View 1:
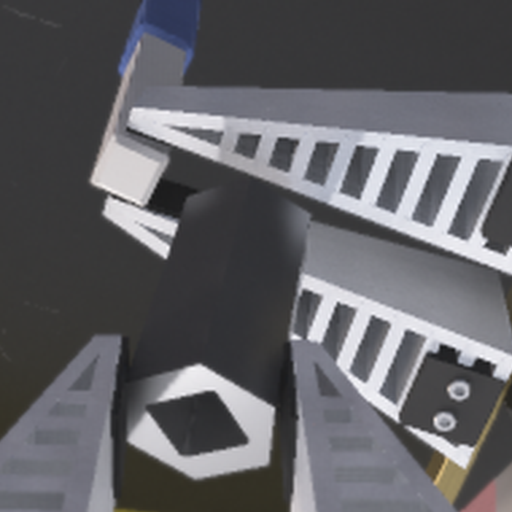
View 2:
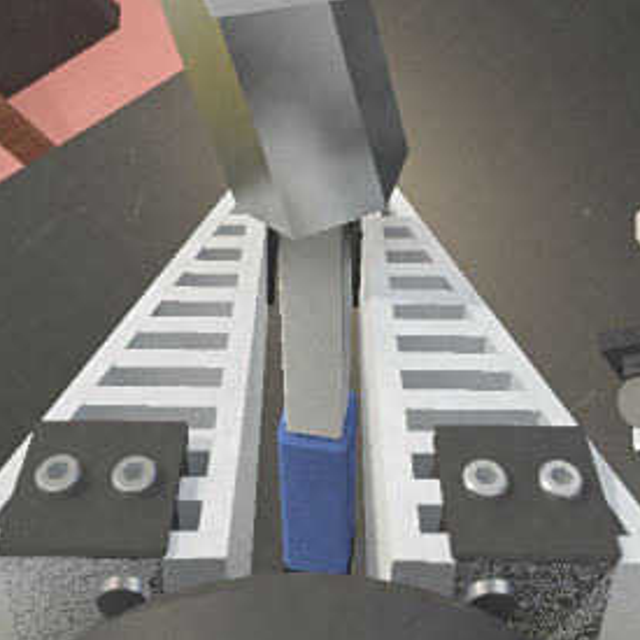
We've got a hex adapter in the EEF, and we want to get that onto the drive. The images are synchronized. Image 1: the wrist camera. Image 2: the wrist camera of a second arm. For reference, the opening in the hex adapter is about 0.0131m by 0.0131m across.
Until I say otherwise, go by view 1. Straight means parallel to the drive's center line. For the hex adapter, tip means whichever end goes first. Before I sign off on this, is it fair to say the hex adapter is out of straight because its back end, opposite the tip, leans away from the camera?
Yes

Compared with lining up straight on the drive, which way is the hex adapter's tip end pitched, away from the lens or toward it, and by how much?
Toward the lens, 13.3°

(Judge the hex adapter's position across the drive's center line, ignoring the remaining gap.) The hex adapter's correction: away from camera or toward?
Toward the camera.

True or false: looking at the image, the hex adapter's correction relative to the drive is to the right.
False

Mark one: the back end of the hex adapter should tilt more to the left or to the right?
right

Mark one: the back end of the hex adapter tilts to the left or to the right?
left

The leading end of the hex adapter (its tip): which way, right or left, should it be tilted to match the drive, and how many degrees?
Left, 7.4°
